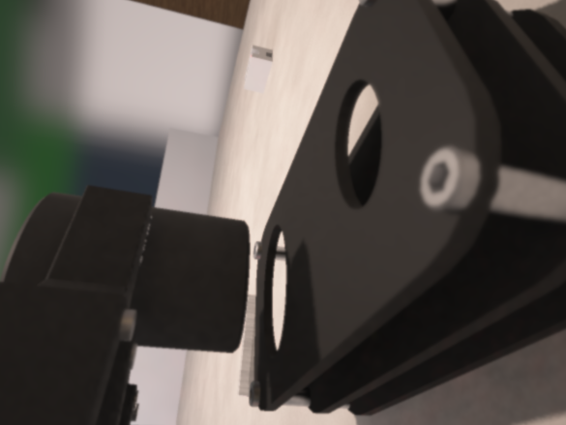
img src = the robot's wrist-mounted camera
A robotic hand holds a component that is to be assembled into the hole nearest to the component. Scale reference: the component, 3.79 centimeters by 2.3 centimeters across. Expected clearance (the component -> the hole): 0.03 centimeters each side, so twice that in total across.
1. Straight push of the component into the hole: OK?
Yes. It's lined up and straight, so guide it straight in.

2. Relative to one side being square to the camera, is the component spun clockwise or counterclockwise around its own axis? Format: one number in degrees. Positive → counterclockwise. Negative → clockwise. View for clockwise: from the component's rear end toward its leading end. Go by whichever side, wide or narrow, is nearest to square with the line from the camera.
28.3

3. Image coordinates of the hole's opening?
(273, 285)

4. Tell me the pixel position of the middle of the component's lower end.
(242, 281)

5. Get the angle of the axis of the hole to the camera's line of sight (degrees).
76.7°

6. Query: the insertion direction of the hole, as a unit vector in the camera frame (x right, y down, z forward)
[0.97, 0.15, 0.21]

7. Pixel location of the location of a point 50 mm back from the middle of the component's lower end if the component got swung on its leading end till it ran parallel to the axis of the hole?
(40, 257)
